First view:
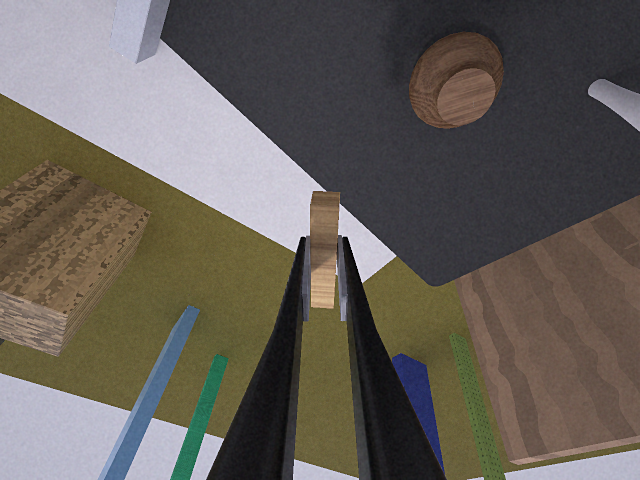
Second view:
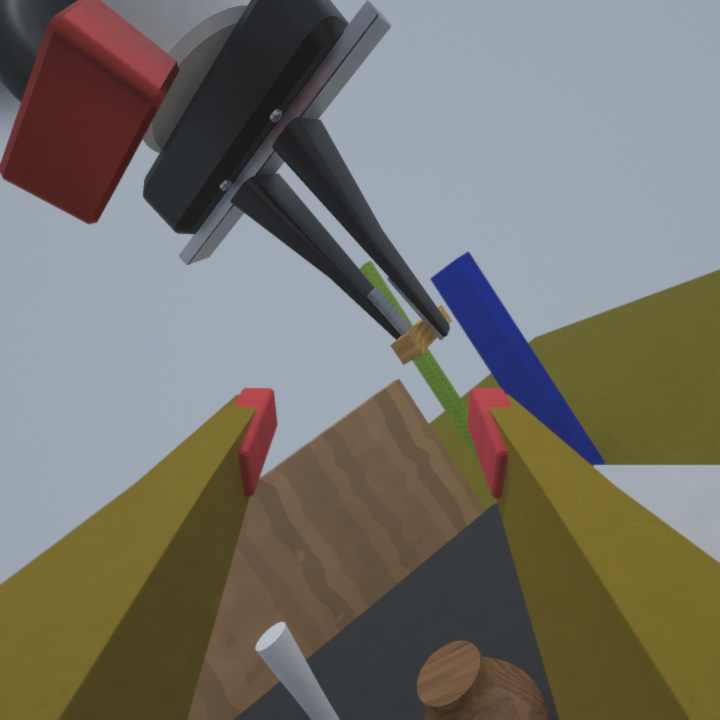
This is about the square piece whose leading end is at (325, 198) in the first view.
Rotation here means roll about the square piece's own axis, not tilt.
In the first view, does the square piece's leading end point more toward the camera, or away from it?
toward
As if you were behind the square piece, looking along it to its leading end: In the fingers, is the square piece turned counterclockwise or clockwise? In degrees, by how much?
5° counterclockwise
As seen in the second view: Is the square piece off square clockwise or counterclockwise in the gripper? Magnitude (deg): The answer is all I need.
5° clockwise
